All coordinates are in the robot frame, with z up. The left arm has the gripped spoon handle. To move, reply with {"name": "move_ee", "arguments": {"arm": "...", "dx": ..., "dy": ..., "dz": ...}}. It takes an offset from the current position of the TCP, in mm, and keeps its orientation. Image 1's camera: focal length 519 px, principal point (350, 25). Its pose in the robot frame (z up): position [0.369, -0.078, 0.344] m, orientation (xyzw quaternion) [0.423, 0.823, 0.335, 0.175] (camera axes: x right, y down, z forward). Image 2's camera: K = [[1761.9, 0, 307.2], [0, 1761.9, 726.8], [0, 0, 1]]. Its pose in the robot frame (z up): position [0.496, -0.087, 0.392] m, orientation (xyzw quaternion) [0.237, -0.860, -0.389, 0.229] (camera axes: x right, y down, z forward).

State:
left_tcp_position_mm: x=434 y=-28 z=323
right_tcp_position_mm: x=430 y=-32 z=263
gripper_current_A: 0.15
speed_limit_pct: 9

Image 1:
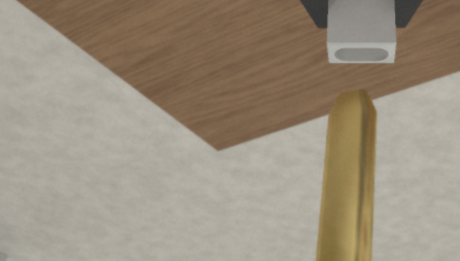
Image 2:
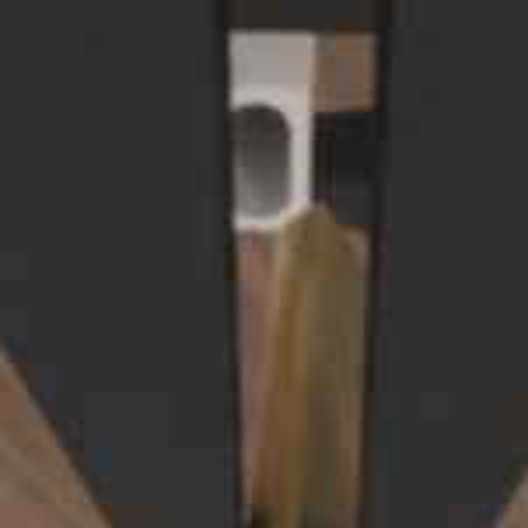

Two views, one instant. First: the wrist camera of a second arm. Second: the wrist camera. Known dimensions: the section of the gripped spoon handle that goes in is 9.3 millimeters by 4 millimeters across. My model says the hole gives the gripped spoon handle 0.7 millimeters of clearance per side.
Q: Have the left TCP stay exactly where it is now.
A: {"name": "move_ee", "arguments": {"arm": "left", "dx": 0, "dy": 0, "dz": 0}}

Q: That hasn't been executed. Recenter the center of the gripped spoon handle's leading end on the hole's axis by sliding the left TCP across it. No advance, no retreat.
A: {"name": "move_ee", "arguments": {"arm": "left", "dx": 4, "dy": 4, "dz": -1}}
